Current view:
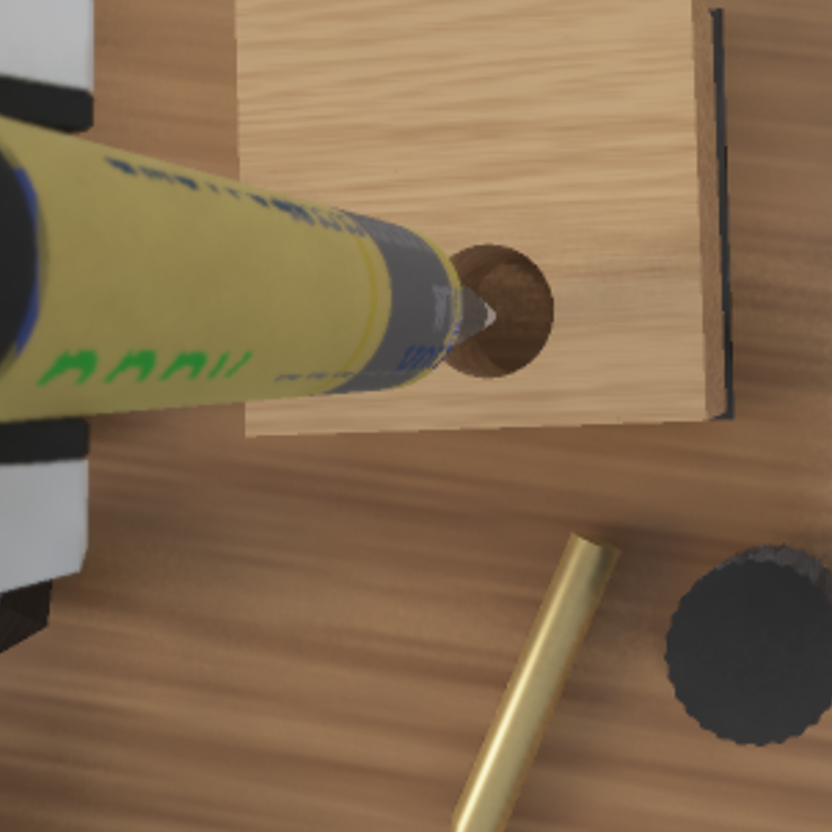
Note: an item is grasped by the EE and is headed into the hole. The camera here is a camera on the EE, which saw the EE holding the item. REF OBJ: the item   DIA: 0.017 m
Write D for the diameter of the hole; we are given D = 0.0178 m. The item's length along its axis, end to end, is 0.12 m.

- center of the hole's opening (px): (488, 311)
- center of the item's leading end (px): (489, 316)
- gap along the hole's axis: 1.7 mm
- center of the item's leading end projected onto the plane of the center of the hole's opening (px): (493, 316)
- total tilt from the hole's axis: 0°
